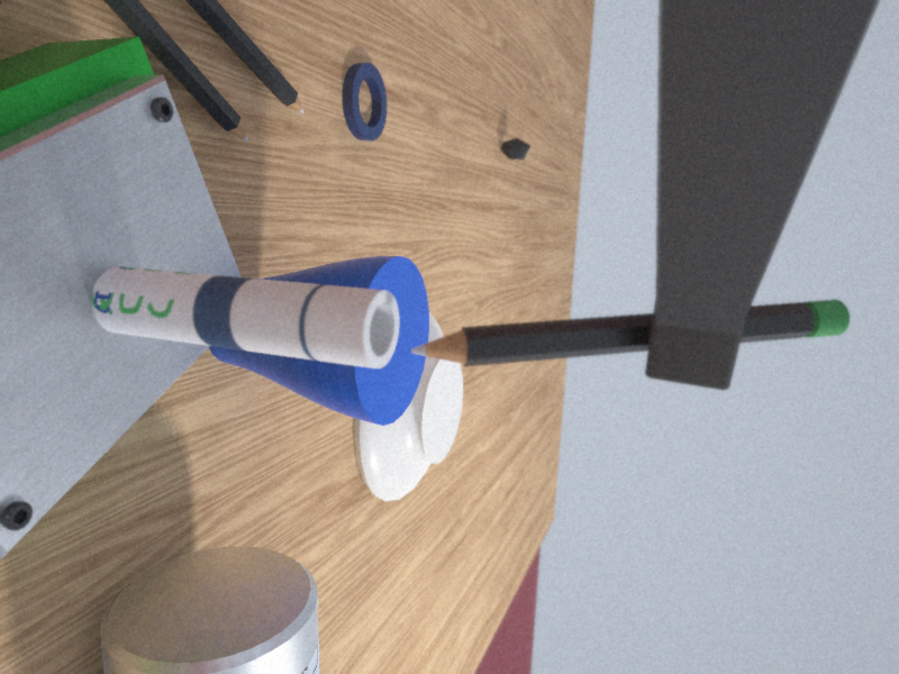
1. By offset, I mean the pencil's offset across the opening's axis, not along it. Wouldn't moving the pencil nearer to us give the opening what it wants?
Yes
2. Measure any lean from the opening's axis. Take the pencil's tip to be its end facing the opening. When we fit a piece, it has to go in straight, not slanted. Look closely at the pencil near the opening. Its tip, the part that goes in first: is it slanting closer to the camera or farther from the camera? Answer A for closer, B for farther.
A
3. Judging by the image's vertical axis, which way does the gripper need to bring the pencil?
Up
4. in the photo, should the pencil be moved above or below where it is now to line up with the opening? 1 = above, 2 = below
1
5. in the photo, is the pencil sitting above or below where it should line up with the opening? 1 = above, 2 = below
2
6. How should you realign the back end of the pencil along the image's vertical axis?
Tilt it down
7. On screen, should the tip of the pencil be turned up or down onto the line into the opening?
up
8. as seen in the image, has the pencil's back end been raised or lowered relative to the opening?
it's been raised.
